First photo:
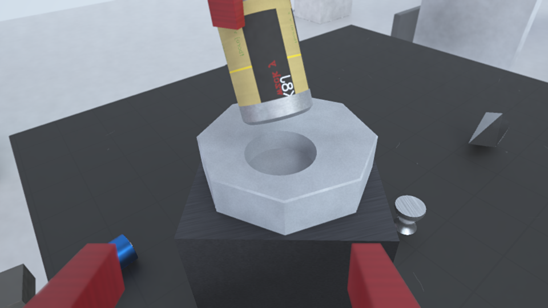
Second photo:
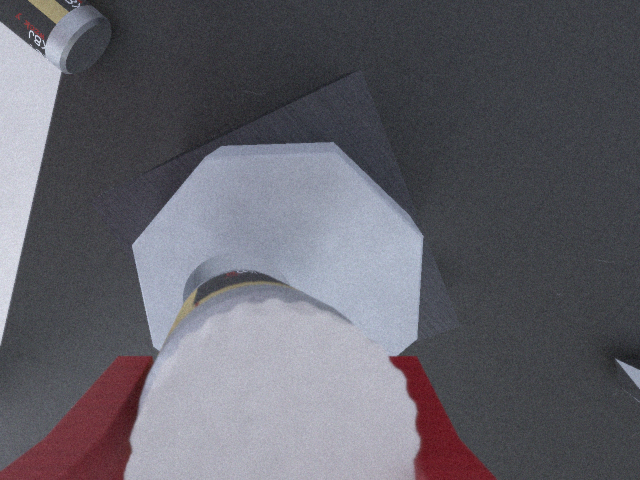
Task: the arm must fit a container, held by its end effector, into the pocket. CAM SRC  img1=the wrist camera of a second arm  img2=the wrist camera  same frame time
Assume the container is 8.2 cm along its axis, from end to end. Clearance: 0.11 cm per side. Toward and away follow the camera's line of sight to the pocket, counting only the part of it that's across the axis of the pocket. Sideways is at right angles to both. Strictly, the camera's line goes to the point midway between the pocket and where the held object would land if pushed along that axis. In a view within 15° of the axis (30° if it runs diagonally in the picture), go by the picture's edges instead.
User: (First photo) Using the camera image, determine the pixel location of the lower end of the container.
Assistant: (278, 115)
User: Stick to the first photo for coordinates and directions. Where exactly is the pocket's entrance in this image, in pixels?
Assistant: (280, 151)
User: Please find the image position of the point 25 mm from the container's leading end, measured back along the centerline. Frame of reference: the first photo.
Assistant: (267, 69)
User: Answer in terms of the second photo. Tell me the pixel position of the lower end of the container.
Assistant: (240, 330)
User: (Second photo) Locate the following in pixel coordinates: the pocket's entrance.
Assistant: (239, 304)
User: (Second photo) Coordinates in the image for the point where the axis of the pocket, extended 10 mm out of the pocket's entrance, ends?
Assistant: (233, 319)
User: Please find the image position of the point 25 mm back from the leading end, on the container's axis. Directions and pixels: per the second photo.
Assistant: (246, 348)
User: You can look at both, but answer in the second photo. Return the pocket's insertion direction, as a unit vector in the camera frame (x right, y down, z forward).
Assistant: [0.00, -0.36, 0.93]
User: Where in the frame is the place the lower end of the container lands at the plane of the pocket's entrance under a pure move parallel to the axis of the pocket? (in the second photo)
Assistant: (250, 298)
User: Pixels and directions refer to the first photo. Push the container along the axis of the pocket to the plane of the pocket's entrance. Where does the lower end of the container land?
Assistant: (279, 146)
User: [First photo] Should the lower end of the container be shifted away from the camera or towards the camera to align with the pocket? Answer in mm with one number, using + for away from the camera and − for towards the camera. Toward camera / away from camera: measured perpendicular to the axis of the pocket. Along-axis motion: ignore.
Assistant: -5
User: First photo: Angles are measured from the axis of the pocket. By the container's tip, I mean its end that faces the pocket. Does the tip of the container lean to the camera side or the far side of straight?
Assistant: It leans to the camera side, by 23.7°.
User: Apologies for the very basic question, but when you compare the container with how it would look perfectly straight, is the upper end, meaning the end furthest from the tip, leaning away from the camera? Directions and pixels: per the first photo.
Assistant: Yes
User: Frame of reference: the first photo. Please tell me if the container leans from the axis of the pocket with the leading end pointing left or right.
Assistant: Right
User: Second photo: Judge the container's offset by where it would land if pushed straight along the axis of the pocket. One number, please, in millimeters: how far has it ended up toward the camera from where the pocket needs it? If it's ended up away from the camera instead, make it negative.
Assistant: +4 mm
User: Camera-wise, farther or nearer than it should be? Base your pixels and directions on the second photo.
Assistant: Nearer
